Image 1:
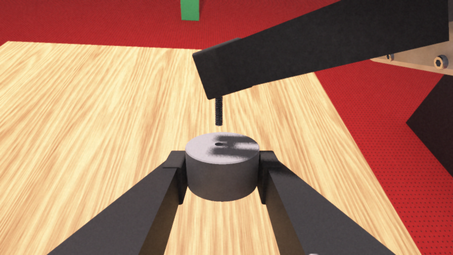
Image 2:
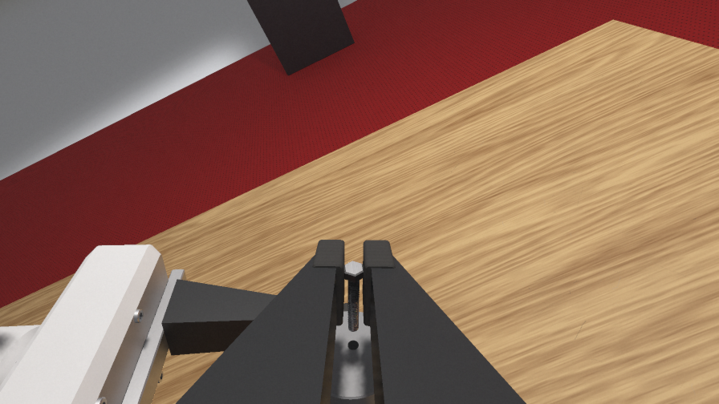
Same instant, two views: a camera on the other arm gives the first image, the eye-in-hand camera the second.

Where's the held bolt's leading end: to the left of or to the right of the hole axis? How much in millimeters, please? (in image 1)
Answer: 0.0 mm

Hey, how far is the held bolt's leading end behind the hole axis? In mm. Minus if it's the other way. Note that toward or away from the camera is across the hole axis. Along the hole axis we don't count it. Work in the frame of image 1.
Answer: 0.0

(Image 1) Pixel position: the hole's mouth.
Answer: (218, 144)

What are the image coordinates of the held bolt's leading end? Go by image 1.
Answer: (218, 124)

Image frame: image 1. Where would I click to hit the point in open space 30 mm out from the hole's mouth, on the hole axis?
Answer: (218, 85)

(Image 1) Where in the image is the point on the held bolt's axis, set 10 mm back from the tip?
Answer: (218, 105)

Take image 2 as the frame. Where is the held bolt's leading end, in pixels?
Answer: (353, 327)

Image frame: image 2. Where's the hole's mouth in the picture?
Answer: (353, 345)

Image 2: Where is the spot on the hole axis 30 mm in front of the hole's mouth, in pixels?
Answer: (353, 290)

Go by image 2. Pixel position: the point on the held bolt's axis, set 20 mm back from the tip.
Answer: (353, 290)

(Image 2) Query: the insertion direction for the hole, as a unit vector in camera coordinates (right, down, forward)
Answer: [-0.02, 0.83, 0.56]

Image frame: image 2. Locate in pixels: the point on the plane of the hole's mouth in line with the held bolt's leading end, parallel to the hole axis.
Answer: (353, 345)

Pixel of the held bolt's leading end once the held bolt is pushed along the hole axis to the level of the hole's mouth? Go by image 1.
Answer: (218, 144)

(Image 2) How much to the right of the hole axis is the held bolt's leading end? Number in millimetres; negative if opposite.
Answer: 0.0
